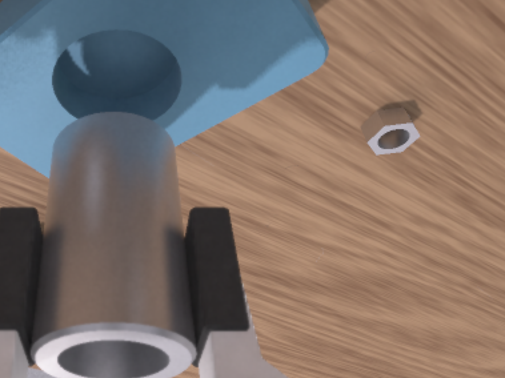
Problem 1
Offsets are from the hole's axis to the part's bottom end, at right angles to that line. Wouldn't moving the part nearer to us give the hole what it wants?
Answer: Yes
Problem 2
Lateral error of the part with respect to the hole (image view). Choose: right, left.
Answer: Left
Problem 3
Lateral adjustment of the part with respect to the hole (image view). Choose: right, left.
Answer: Right
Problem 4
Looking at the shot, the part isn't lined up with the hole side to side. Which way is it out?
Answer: Left
